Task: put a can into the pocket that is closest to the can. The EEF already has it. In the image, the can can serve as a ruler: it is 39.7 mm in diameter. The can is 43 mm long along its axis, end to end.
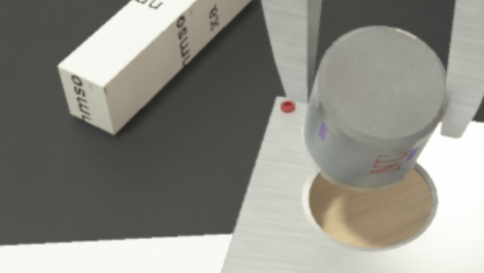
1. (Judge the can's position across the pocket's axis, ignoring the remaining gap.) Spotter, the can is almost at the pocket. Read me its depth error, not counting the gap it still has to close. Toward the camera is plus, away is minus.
-10.0 mm
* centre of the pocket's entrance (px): (370, 196)
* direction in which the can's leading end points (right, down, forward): [-0.12, 0.36, 0.92]
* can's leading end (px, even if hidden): (360, 138)
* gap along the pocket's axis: 18.3 mm
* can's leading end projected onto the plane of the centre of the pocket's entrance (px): (359, 174)
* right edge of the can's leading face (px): (413, 143)
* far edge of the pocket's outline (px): (371, 151)
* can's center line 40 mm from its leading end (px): (383, 86)
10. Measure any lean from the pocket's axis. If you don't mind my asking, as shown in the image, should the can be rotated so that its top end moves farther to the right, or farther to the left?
Its top end should move 9° farther to the left.
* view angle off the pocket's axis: 40 degrees
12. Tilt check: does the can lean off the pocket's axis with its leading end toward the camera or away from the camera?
away
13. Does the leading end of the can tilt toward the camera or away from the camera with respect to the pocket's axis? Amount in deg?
away, 20 degrees
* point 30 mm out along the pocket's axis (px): (372, 136)
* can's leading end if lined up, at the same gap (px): (371, 161)
